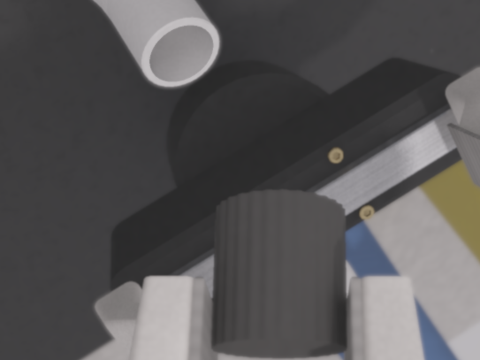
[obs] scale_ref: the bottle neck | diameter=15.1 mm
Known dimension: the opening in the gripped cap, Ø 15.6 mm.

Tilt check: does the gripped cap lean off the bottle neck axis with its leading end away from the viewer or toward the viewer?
Toward
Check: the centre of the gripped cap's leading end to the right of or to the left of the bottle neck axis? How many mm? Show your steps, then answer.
Leading end at [280, 212], bottle neck at [182, 54]
Gap along the axis ≈ 38.6 mm
Pushed straight on, it lands at [177, 57]
Its miss has a component of 5.0 px to the left
Scale that way ≈ 5.58 px/mm
Offset = 5.0 / 5.58 = 0.9 mm
=> 0.9 mm left
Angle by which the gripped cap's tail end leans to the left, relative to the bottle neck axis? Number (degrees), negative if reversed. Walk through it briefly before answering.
Leading end at [280, 212]
20 mm back along its center line: [279, 341]
If it were straight, that would be at [348, 313]
The difference has a component of 73.4 px to the left
At about 6.91 px/mm, that's 73.4 / 6.91 = 10.6 mm
Its tail end leans asin(10.6 / 20) = 32° that way, so its leading end points to the right
=> 32
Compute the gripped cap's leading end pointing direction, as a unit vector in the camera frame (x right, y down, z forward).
[0.00, -0.96, 0.30]
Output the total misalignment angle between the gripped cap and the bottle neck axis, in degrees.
33
